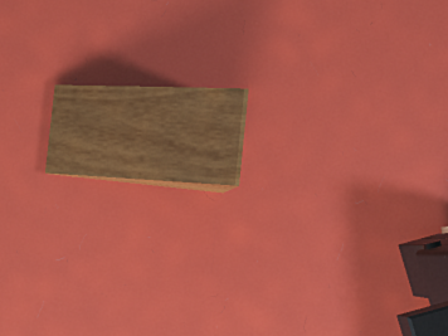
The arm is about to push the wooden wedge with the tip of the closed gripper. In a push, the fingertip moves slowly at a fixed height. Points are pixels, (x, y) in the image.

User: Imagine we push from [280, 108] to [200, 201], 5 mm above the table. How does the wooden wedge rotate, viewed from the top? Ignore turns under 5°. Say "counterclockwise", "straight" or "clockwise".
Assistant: clockwise
